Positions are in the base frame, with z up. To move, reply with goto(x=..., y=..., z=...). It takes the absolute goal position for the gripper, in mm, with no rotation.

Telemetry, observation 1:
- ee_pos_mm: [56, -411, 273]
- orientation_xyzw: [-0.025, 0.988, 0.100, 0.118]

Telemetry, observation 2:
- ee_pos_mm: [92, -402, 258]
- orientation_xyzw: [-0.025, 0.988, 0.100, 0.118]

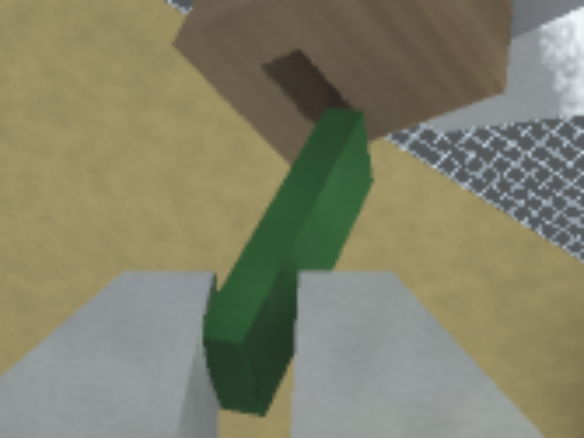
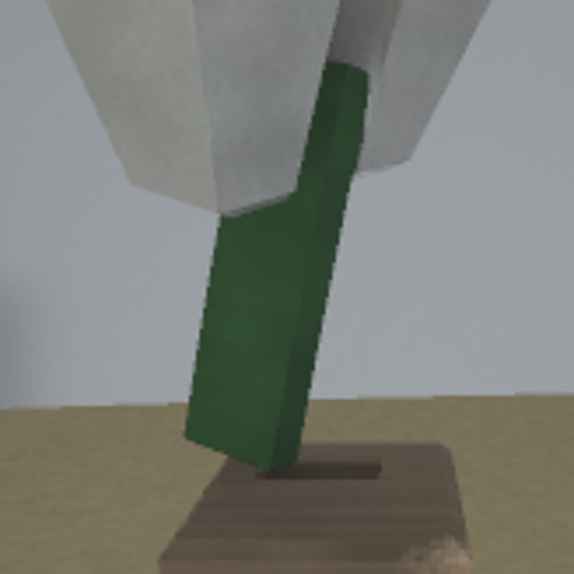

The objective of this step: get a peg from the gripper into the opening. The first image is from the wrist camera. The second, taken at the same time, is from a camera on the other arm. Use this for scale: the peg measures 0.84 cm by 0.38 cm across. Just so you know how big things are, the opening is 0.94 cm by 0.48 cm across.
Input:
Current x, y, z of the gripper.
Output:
[92, -402, 258]
